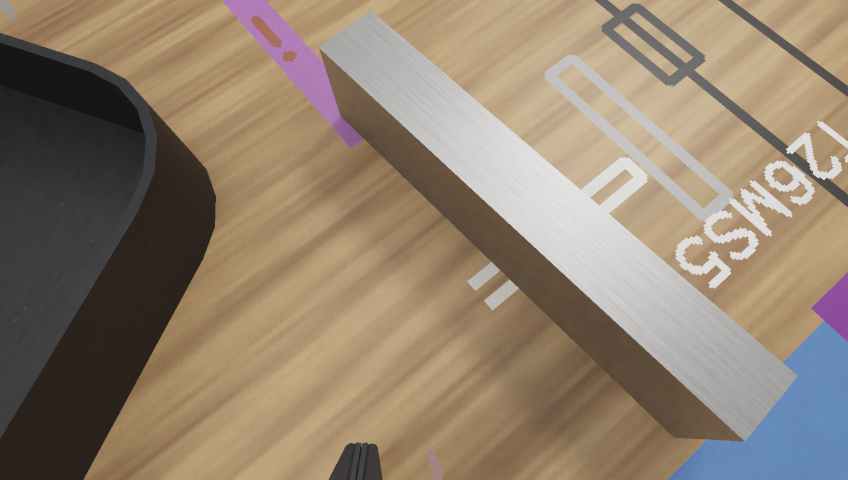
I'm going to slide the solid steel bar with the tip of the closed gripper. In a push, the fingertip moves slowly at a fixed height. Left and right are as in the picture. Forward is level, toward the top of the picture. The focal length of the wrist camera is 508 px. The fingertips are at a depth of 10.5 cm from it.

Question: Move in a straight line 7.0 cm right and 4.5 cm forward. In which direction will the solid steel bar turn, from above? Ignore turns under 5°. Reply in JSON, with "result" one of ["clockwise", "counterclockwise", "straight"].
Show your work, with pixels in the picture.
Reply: The push goes from [362, 450] to [670, 242].
In the picture, it goes mostly right.
The center of mass is at [516, 216]. Projected to the push's height, it's at [519, 208].
The push's line passes below the center of mass.
Pushing right, below the center of mass, turns it counterclockwise.
Answer: {"result": "counterclockwise"}
